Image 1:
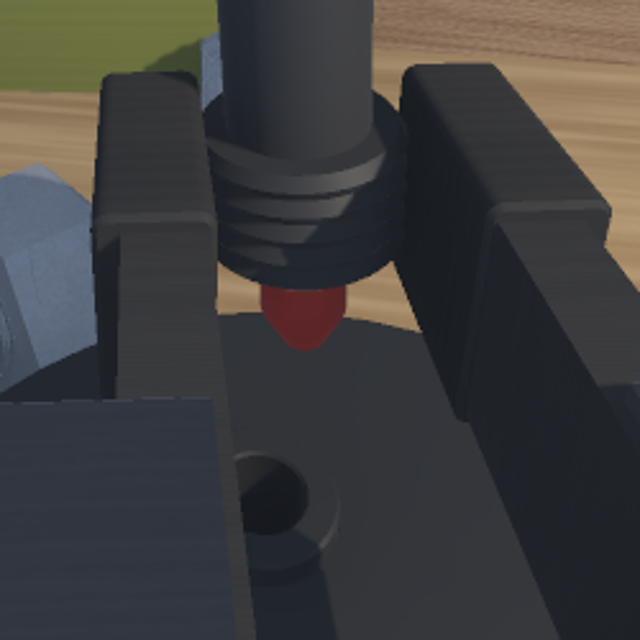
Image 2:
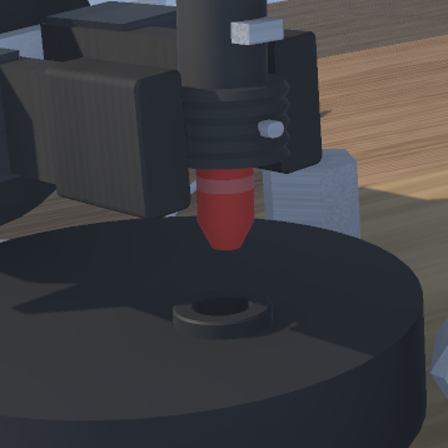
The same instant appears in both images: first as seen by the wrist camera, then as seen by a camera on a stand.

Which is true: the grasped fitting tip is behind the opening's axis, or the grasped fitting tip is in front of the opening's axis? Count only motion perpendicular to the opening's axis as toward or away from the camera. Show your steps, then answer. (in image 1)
Image 1: lower end at (303, 334), opening at (260, 491)
Image 2: lower end at (226, 246), opening at (221, 305)
Let g be the gap along the axis, d the offset away from image 1's camera, and s the offset to the right in image 1
s ≈ 3.9 mm
In image 1 it looks 16.0 mm out along the axis: 0.62 g + 0.79 d - 0.02 s = 16.0
In image 2 it looks 9.7 mm out along the axis: 0.93 g - 0.31 d - 0.18 s = 9.7
Solving: g = 14.2 mm, d = 9.2 mm
Final answer: behind
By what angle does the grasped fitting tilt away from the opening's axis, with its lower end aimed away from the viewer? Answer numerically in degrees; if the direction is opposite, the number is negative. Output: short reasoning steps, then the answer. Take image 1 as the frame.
If it were straight, the grasped fitting would be seen about 47° from end-on
It's seen about 46° from end-on
Its top leans 47 - 46 = 1° toward the viewer, so its lower end points away from the viewer
Final answer: +1
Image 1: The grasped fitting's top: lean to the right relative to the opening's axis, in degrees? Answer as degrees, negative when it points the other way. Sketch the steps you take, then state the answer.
Lower end at (303, 334)
30 mm back along its center line: (297, 100)
If it were straight, that would be at (318, 99)
The difference has a component of 21.5 px to the left
At about 10.37 px/mm, that's 21.5 / 10.37 = 2.1 mm
Its top leans asin(2.1 / 30) = 4° that way, so its lower end points to the right
Final answer: -4
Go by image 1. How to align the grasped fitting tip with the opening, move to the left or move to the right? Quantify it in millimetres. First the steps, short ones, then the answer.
Lower end at (303, 334), opening at (260, 491)
Gap along the axis ≈ 14.2 mm
Pushed straight in, it lands at (298, 426)
Its miss has a component of 34.3 px to the right
Scale that way ≈ 8.91 px/mm
Offset = 34.3 / 8.91 = 3.8 mm
Final answer: 3.8 mm left
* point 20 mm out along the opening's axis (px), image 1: (266, 352)
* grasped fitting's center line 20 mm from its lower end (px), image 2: (223, 128)
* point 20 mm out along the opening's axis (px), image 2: (213, 196)
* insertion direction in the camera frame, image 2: [0.13, 0.95, 0.29]
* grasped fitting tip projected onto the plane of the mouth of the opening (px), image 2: (232, 325)
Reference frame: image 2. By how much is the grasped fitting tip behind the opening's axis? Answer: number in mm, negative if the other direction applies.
-9.9
